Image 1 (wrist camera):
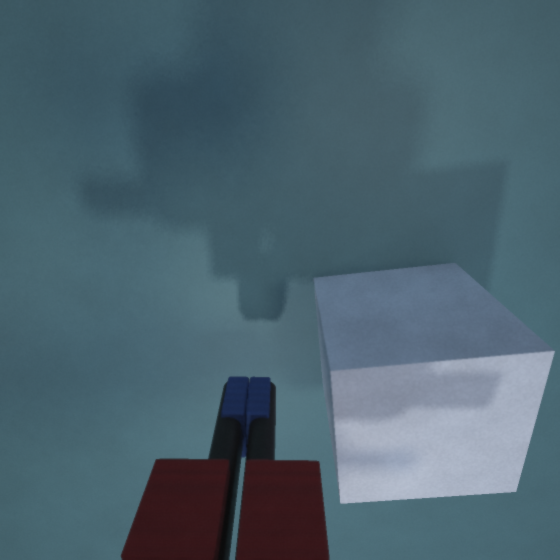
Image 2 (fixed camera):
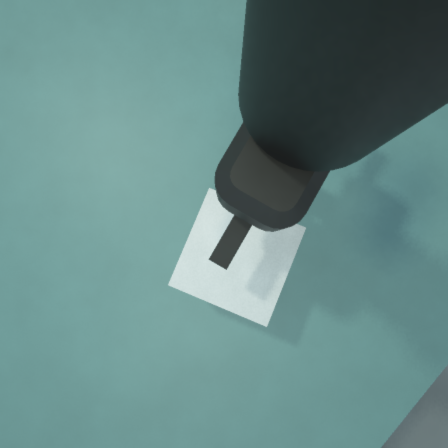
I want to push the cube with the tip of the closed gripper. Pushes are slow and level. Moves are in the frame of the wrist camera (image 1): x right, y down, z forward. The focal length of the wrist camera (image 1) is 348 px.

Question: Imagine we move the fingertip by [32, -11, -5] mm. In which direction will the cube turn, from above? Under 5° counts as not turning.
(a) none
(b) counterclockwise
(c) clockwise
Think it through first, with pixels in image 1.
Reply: The push goes from [250, 397] to [345, 370].
In image 1, it goes mostly right.
The center of mass is at [402, 372]. Projected to the push's height, it's at [408, 383].
The push's line passes above the center of mass.
Pushing right, above the center of mass, turns it clockwise.
Answer: c

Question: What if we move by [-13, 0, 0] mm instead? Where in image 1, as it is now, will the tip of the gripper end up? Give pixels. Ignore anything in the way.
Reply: [211, 397]

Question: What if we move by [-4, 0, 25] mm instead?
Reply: [244, 377]

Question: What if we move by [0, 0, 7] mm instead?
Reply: [251, 391]

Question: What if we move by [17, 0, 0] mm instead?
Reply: [300, 397]

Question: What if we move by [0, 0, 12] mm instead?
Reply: [253, 387]
